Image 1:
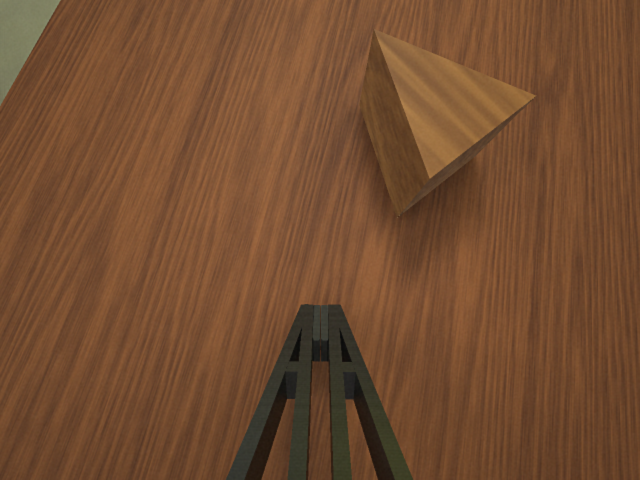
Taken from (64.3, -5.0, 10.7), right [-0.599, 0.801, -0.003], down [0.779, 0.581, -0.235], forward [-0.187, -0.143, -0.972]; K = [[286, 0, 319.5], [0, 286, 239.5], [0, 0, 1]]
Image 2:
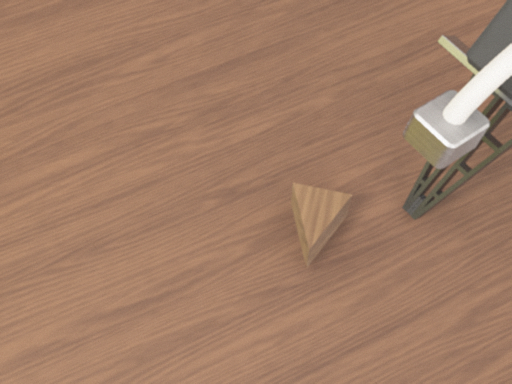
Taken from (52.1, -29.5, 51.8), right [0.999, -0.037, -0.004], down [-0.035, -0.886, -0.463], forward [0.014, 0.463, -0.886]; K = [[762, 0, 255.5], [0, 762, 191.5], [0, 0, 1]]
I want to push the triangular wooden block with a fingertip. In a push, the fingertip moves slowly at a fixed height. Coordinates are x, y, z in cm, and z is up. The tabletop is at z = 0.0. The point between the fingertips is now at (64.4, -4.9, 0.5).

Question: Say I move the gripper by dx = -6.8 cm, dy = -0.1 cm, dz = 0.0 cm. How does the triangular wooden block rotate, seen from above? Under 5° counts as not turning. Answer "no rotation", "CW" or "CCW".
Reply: CCW

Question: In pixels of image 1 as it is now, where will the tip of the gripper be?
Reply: (424, 168)

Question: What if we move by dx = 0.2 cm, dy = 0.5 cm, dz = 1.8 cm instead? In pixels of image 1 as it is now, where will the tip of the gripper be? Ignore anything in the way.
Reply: (331, 334)

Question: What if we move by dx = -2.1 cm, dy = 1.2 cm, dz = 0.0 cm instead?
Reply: (383, 285)

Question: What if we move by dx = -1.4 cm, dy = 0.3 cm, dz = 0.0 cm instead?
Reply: (351, 287)
